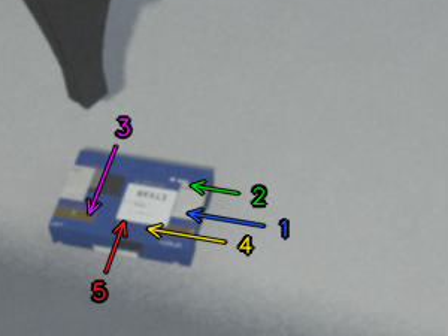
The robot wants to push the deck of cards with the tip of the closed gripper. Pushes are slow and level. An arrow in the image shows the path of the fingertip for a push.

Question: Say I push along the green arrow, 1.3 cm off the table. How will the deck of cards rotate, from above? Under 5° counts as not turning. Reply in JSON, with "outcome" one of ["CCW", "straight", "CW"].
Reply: {"outcome": "CCW"}
